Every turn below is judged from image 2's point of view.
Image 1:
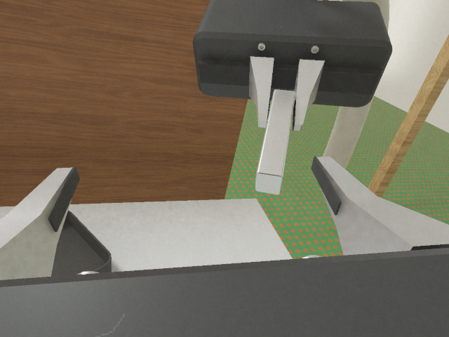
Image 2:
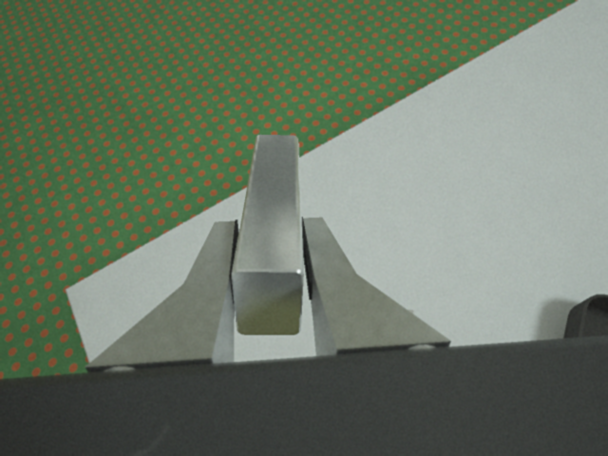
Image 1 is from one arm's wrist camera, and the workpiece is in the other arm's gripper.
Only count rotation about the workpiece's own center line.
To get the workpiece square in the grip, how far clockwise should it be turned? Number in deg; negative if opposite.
-1.4
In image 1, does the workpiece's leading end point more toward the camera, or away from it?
toward
